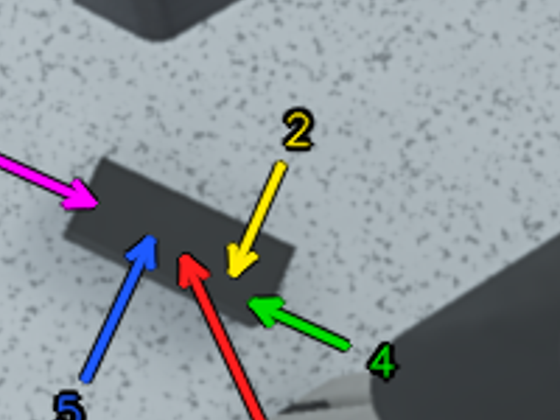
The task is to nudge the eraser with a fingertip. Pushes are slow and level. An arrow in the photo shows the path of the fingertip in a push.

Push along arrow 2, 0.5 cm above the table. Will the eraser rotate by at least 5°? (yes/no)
yes
